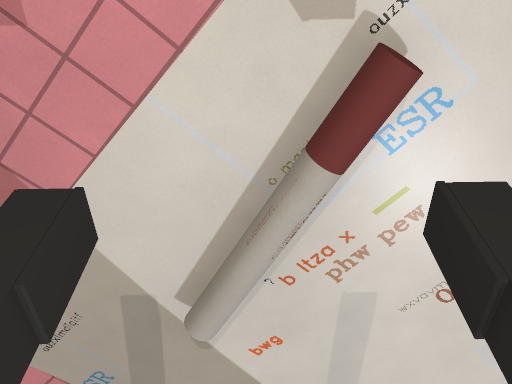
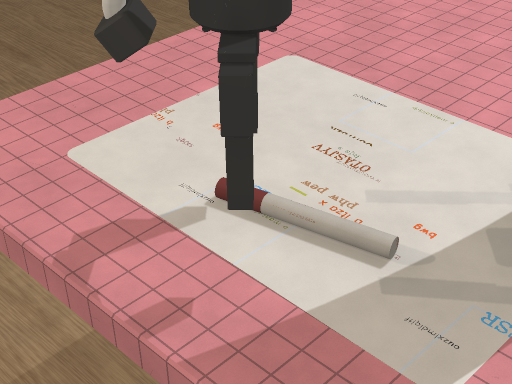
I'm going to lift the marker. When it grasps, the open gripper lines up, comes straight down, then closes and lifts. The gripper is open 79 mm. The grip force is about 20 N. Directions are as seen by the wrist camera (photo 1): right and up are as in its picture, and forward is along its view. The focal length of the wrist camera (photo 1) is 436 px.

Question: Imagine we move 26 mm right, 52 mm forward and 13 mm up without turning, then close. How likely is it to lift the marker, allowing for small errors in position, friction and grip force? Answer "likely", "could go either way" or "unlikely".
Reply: likely

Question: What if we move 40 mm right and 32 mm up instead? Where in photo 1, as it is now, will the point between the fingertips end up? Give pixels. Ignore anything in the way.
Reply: [428, 76]

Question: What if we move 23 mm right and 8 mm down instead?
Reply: [358, 243]

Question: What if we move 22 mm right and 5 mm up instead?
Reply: [351, 189]

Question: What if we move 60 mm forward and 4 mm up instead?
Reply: [258, 191]
